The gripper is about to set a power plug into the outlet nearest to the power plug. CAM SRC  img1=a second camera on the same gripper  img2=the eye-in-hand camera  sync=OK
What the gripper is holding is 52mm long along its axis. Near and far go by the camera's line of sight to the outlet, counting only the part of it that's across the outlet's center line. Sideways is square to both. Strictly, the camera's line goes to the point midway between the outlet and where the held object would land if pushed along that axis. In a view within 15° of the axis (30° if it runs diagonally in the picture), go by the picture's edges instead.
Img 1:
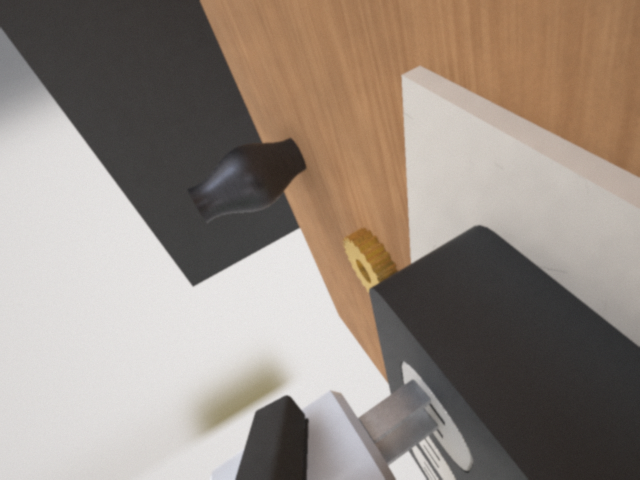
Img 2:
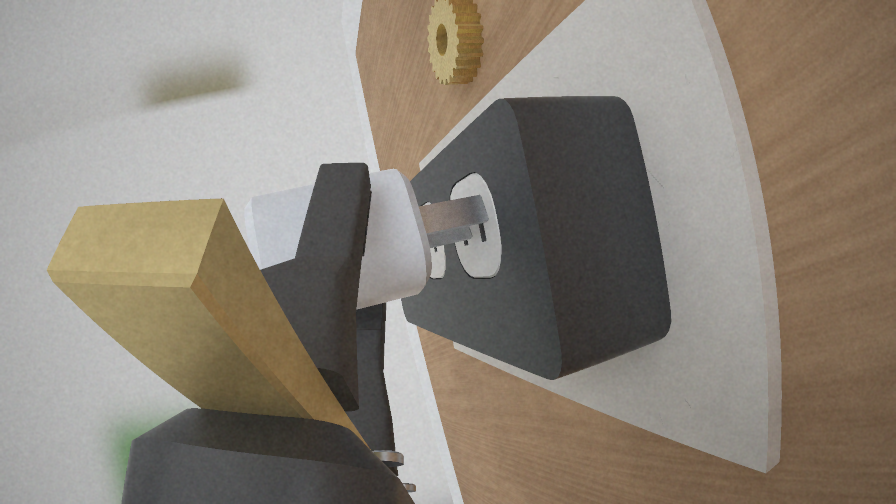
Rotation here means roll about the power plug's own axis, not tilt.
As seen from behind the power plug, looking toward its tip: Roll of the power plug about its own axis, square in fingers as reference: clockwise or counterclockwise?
Clockwise

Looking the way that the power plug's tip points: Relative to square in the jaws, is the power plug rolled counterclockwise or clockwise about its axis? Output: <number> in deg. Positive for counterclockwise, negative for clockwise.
-23

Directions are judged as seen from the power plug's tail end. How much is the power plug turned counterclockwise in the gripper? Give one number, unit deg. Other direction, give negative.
-23
